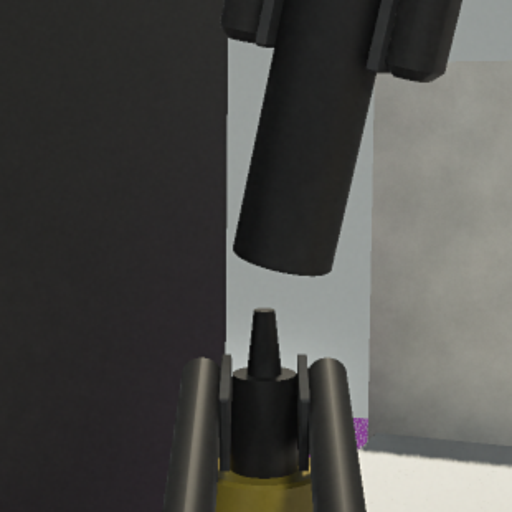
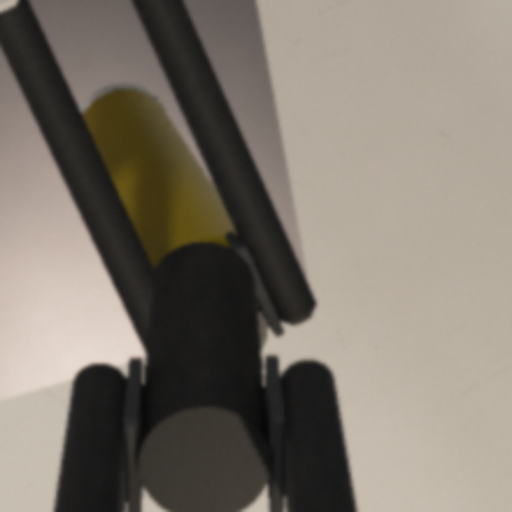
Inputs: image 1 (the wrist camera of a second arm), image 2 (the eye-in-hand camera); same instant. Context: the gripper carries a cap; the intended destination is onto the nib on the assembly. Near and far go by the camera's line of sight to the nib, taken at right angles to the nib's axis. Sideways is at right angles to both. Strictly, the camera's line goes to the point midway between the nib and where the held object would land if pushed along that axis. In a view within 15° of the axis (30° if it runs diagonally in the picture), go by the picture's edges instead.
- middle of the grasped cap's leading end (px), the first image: (281, 260)
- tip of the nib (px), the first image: (264, 309)
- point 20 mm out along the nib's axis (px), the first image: (264, 182)
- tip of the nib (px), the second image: (253, 367)
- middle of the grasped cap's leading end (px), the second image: (202, 289)
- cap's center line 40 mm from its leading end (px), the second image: (204, 447)
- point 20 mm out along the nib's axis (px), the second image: (292, 437)
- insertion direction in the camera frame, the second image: [-0.27, -0.38, 0.89]
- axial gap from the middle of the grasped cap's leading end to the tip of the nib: 10.9 mm
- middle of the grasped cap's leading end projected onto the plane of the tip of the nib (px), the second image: (184, 255)
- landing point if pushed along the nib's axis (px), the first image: (281, 338)
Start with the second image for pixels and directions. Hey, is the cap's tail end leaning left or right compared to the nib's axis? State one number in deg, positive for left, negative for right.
11
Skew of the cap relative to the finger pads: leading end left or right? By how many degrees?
0°
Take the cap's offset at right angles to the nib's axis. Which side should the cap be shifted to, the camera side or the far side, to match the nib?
The far side, 21.0 mm.
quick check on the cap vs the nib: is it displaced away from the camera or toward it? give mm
toward the camera, 21.0 mm
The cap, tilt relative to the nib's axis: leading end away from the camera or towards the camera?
away
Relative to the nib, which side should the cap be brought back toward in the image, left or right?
Right
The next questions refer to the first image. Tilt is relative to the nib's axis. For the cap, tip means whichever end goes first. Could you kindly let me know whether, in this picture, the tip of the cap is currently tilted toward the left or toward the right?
The tip is tilted toward the left.
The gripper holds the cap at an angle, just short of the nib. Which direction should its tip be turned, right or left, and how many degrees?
Right, 12 degrees
